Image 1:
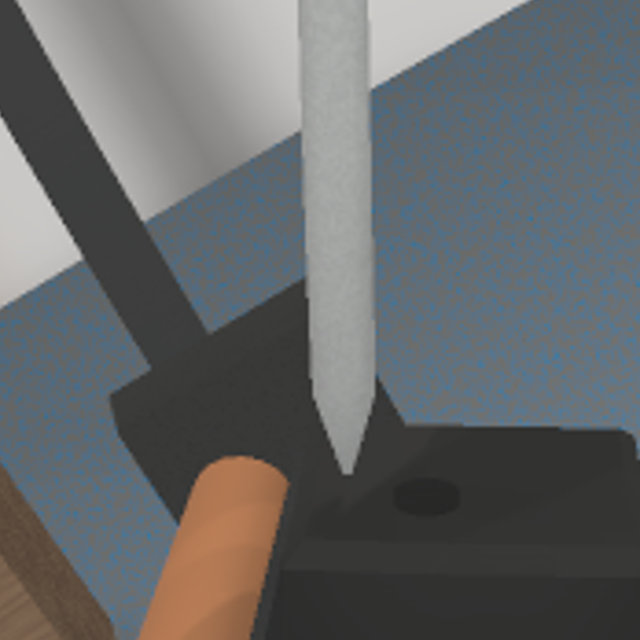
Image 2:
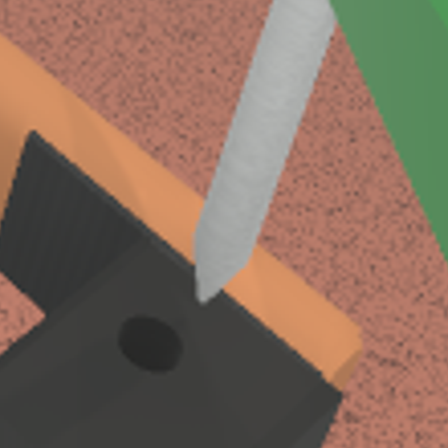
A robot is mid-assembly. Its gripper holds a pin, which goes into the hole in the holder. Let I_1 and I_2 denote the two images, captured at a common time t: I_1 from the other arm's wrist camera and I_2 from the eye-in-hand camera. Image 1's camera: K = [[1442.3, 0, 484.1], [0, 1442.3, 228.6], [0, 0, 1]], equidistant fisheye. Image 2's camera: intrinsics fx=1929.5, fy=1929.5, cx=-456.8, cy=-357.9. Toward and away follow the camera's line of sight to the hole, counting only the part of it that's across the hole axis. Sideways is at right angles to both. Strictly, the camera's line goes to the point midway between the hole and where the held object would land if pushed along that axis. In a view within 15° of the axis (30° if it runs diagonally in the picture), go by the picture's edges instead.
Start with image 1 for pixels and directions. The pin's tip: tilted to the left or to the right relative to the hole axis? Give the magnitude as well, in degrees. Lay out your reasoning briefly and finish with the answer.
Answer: Tip at (347, 472)
30 mm back along its center line: (335, 88)
If it were straight, that would be at (340, 88)
The difference has a component of 5.3 px to the left
At about 14.79 px/mm, that's 5.3 / 14.79 = 0.4 mm
Its back end leans asin(0.4 / 30) = 1° that way, so its tip points to the right
Final answer: Right, 1°
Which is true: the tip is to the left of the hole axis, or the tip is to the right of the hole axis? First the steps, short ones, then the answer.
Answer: Tip at (347, 472), hole at (426, 496)
Gap along the axis ≈ 1.6 mm
Pushed straight in, it lands at (347, 490)
Its miss has a component of 78.7 px to the left
Scale that way ≈ 13.17 px/mm
Offset = 78.7 / 13.17 = 6.0 mm
Final answer: Left
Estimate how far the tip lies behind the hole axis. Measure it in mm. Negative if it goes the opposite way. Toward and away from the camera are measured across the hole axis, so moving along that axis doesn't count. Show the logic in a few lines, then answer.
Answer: Image 1: tip at (347, 472), hole at (426, 496)
Image 2: tip at (202, 299), hole at (150, 343)
Let g be the gap along the axis, d the offset away from image 1's camera, and s the offset to the right in image 1
s ≈ -6.0 mm
In image 1 it looks 1.8 mm out along the axis: 0.85 g + 0.53 d + 0.02 s = 1.8
In image 2 it looks 2.9 mm across the axis (right is positive): 0.94 d - 0.33 s = 2.9
Solving: g = 1.6 mm, d = 1.0 mm
Final answer: +1.0
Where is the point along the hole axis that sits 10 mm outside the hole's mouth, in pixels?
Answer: (427, 380)
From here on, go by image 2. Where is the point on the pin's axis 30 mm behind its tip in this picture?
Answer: (287, 59)
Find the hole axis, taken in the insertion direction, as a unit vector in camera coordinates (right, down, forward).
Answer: [-0.01, 0.81, 0.58]
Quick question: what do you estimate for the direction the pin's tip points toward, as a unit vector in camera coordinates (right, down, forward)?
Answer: [-0.02, 0.82, 0.58]
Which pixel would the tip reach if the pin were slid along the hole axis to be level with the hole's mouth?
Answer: (198, 311)
